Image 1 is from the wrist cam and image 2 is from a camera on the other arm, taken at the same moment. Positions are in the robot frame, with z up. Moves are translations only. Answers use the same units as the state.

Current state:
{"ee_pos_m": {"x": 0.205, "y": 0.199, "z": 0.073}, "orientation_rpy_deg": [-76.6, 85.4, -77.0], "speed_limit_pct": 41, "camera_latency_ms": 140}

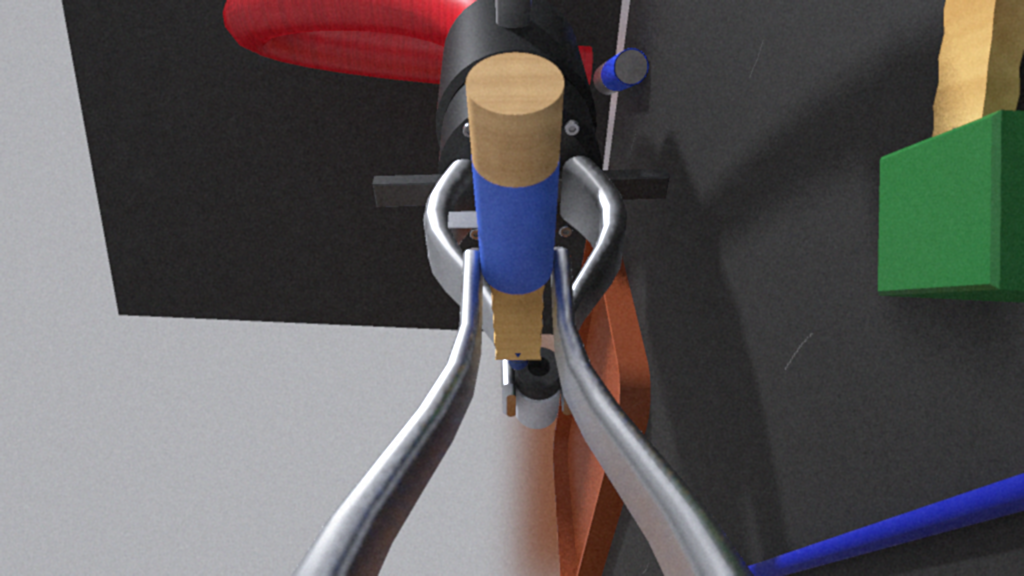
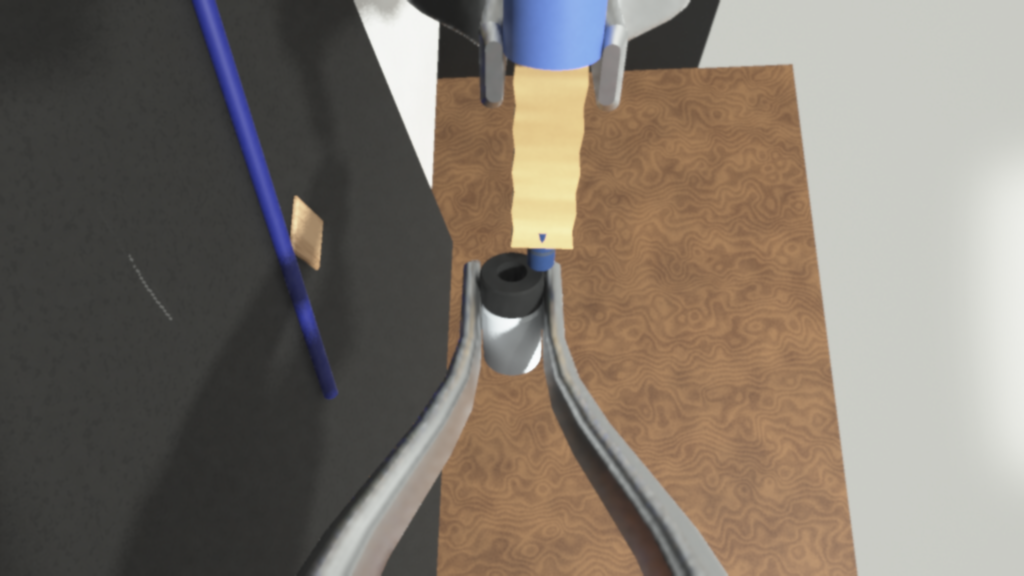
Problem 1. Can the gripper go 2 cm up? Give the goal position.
{"x": 0.205, "y": 0.199, "z": 0.093}
